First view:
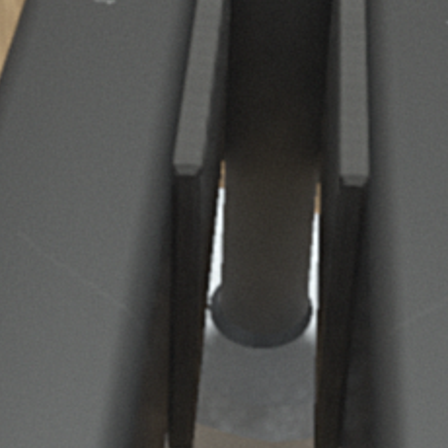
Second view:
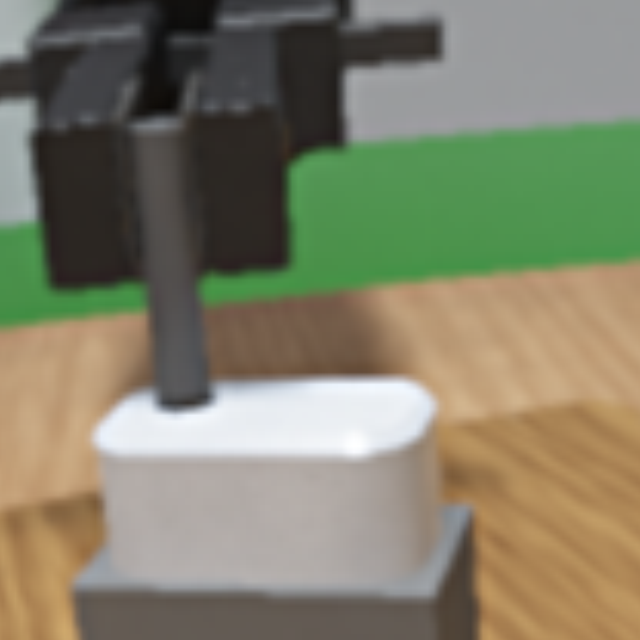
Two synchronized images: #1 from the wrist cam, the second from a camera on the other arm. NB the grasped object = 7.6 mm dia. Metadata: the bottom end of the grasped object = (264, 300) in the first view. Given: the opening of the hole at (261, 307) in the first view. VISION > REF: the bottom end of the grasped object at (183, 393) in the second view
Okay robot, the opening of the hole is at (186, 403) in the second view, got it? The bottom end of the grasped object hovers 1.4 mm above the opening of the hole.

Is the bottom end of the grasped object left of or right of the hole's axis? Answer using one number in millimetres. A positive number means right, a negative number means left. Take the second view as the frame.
0
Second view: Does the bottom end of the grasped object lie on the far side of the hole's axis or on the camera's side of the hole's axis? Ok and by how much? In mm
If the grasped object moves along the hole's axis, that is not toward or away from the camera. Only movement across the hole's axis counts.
0 mm
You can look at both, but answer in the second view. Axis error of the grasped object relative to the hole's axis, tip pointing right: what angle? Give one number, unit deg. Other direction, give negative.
-0.3
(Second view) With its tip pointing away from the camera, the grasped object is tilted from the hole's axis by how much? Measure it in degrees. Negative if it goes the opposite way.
-0.3
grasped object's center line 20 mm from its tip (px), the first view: (274, 122)
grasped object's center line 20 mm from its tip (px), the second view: (168, 252)
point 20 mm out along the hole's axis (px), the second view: (170, 263)
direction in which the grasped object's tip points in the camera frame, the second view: [0.07, 0.92, 0.39]
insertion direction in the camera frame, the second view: [0.07, 0.91, 0.40]
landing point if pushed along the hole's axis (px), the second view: (184, 402)
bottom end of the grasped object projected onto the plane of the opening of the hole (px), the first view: (263, 311)
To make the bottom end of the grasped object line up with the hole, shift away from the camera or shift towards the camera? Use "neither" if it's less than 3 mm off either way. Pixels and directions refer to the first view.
neither
